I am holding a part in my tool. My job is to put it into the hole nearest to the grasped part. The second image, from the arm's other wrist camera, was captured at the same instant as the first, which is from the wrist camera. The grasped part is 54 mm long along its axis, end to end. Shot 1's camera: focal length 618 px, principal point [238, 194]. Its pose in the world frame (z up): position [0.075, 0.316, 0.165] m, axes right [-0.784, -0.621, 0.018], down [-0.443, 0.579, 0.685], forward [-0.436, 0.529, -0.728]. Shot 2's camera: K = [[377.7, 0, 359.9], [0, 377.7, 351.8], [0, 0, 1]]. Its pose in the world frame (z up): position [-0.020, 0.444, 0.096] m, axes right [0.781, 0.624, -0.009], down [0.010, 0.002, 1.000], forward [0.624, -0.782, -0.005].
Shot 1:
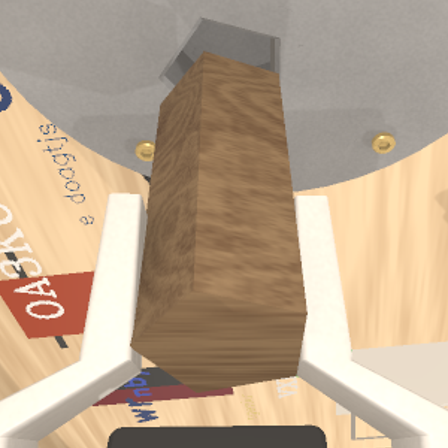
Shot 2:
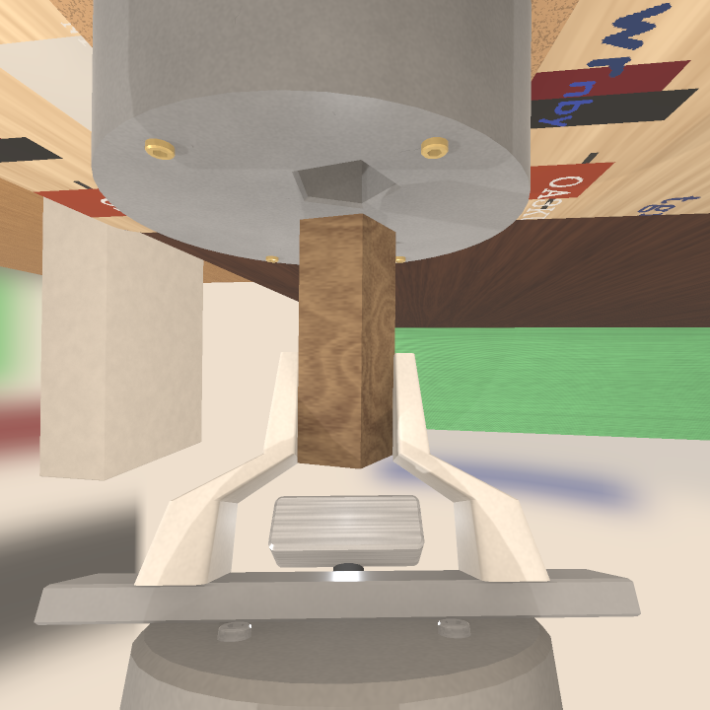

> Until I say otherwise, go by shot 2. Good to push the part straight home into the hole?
Not yet. Roll the part 3 degrees counterclockwise, as seen from its back end. Then guide it straight in.
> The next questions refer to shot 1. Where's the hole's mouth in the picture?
[225, 75]
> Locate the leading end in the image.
[224, 105]
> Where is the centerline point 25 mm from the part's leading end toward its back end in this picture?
[224, 194]
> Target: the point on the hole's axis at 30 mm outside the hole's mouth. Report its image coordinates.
[225, 172]
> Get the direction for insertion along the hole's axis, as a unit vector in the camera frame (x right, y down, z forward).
[-0.02, -0.68, 0.73]
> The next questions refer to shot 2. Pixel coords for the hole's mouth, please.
[344, 187]
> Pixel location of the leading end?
[345, 231]
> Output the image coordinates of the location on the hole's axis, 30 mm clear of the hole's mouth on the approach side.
[343, 312]
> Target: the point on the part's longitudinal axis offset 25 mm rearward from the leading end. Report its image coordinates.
[344, 334]
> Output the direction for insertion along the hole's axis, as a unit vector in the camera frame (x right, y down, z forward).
[0.01, -1.00, 0.01]
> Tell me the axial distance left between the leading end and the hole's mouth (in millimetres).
10.5
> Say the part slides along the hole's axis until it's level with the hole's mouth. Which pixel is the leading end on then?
[345, 187]
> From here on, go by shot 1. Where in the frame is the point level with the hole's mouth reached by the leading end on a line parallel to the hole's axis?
[224, 75]
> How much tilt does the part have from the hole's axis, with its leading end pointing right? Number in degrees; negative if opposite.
0
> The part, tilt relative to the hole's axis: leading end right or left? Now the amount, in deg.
0 degrees
